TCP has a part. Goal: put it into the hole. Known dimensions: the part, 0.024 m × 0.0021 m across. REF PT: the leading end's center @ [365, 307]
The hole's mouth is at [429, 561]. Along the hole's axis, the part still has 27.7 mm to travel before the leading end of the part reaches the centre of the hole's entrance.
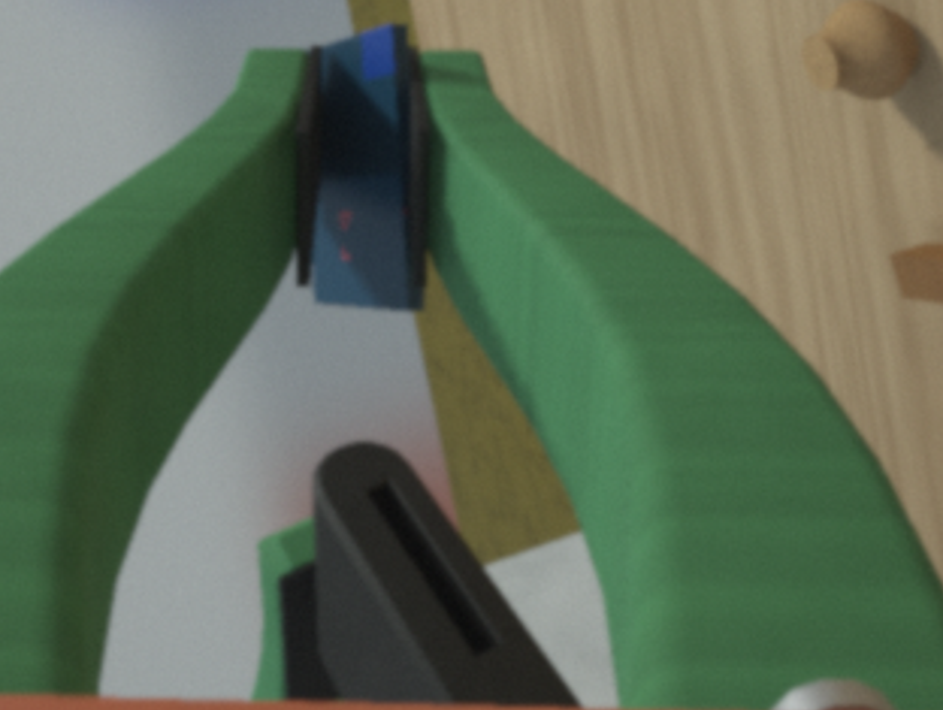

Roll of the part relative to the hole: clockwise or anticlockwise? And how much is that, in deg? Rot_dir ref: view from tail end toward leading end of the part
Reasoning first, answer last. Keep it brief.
Across its leading end, its midline runs from [358, 307] to [373, 306]
Matched to the hole, that would run from [358, 307] to [373, 306]
So it's rolled about 0°
Final answer: 0°
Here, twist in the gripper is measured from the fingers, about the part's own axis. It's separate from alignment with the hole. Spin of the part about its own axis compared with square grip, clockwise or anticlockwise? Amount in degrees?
28° anticlockwise
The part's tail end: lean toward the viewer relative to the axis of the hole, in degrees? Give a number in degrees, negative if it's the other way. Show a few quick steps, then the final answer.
If it were straight, the part would be seen about 47° from end-on
It's seen about 86° from end-on
Its tail end leans 86 - 47 = 39° away from the viewer, so its leading end points toward the viewer
Final answer: -39
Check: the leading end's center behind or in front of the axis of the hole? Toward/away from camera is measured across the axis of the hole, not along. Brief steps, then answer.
Leading end at [365, 307], hole at [429, 561]
Gap along the axis ≈ 27.7 mm
Pushed straight in, it lands at [367, 469]
Its miss has a component of 90.8 px away from the viewer
Scale that way ≈ 6.8 px/mm
Offset = 90.8 / 6.8 = 13.4 mm
Final answer: behind
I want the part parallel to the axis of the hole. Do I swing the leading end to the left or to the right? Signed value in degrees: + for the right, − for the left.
-4
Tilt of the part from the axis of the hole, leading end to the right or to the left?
right
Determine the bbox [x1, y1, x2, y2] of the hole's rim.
[367, 480, 499, 654]
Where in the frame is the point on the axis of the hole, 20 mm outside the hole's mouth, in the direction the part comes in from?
[432, 444]
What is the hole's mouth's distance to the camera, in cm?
16.6 cm
